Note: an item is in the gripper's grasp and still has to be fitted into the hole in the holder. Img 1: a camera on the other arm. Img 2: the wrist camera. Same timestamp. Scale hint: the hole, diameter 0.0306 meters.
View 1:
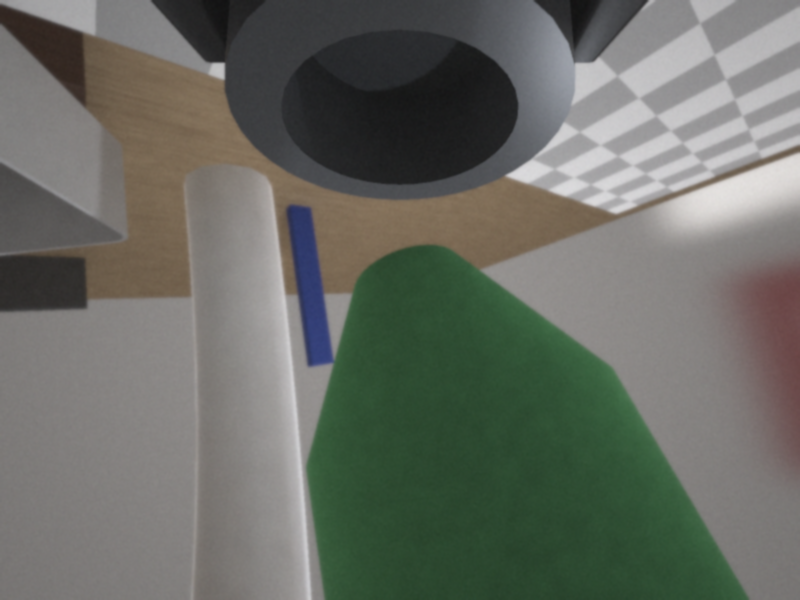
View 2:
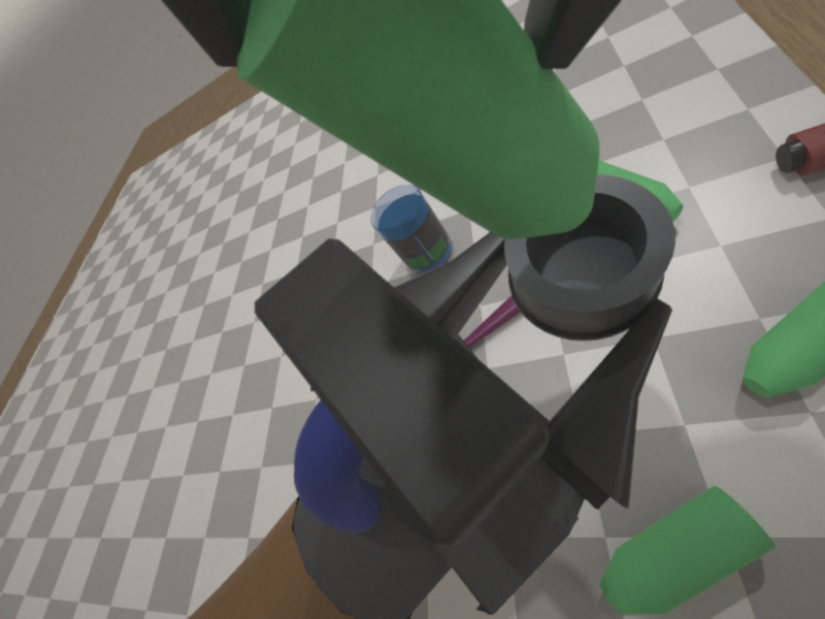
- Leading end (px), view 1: (408, 280)
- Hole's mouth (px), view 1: (399, 130)
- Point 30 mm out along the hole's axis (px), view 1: (399, 355)
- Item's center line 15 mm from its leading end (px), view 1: (455, 416)
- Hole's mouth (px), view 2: (583, 239)
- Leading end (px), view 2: (566, 207)
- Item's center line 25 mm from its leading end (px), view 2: (504, 152)
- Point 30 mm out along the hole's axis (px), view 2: (589, 165)
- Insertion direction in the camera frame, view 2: [0.35, 0.34, 0.87]
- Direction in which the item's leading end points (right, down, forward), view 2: [0.72, 0.22, 0.66]
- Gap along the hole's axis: 22.1 mm
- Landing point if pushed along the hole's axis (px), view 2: (565, 253)
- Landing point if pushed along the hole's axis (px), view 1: (407, 99)
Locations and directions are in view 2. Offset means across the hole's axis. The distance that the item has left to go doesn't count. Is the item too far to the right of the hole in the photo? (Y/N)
N
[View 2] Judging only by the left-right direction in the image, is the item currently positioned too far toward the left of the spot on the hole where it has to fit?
Yes
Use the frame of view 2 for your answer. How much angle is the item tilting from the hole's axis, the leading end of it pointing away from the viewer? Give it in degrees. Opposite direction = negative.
7
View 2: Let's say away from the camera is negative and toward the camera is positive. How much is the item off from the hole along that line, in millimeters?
+4.4 mm
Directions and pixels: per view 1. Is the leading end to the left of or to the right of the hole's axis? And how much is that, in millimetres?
1.0 mm right
